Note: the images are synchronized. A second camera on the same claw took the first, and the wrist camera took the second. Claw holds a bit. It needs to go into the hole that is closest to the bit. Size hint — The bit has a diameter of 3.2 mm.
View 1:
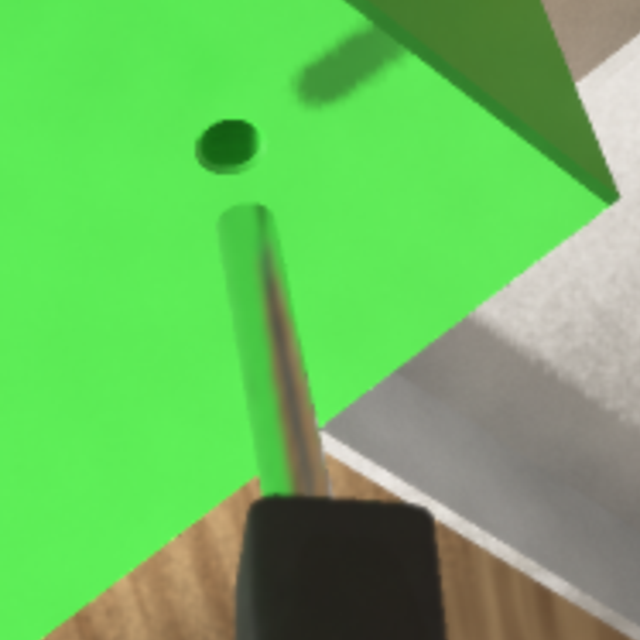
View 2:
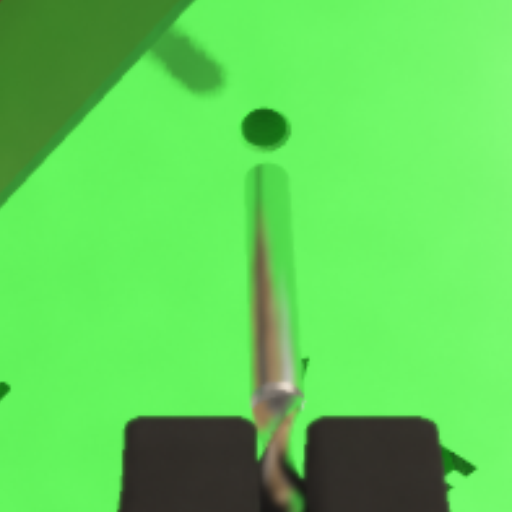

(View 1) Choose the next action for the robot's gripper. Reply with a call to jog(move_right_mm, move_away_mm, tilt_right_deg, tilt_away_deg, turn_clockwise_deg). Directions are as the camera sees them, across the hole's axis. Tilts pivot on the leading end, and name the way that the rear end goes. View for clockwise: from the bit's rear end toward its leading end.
jog(0.0, 0.0, 0, 0, 0)
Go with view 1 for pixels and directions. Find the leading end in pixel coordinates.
[245, 221]
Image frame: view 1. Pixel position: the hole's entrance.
[231, 146]
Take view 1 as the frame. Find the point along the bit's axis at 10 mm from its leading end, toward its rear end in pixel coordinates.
[271, 357]
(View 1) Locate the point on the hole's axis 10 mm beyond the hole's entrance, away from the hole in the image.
[254, 271]
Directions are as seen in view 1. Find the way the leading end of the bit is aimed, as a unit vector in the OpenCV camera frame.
[-0.13, -0.62, 0.77]
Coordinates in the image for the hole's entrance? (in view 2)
[263, 130]
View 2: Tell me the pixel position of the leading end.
[266, 178]
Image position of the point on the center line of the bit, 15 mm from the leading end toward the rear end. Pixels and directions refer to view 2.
[273, 319]
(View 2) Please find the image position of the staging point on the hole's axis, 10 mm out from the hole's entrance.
[268, 211]
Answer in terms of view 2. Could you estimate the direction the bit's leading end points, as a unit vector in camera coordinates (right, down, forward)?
[-0.01, -0.52, 0.85]
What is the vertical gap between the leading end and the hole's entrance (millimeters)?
6
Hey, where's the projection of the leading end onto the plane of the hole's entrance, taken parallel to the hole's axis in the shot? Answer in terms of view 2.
[264, 130]
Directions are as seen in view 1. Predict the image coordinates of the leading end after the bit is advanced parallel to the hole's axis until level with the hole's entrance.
[230, 147]
